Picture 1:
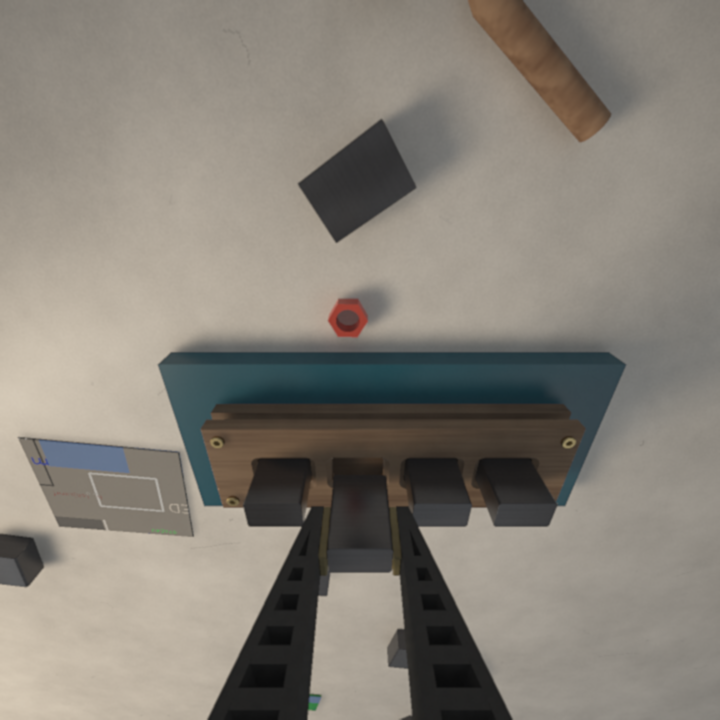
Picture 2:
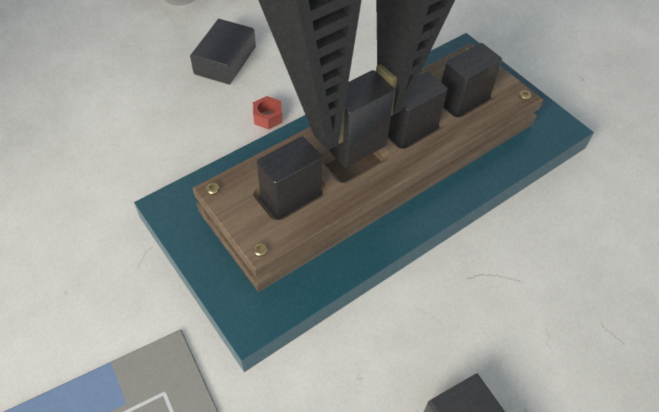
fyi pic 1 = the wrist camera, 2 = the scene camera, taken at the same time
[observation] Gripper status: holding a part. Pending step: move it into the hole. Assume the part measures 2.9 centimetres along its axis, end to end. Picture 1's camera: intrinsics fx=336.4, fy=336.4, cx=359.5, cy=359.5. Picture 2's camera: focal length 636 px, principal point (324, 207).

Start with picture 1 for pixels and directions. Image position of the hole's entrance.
(357, 473)
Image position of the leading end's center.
(359, 486)
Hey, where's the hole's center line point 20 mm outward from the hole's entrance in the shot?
(357, 518)
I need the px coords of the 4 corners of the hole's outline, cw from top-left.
(330, 461), (384, 461), (383, 485), (332, 485)
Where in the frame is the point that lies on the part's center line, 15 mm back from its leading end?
(359, 521)
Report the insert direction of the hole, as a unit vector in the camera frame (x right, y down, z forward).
[0.00, -0.48, 0.88]
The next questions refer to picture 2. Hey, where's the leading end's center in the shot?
(357, 146)
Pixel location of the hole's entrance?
(353, 156)
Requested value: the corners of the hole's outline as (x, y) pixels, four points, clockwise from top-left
(321, 157), (364, 134), (386, 155), (342, 180)
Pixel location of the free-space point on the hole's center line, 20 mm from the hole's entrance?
(356, 120)
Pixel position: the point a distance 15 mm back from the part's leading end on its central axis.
(359, 118)
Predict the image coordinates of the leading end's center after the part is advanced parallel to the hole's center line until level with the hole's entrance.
(356, 156)
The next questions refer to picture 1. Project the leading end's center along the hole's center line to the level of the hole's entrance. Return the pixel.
(359, 474)
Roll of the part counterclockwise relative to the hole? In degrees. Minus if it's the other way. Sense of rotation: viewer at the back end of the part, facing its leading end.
0
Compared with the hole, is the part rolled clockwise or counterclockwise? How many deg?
0°
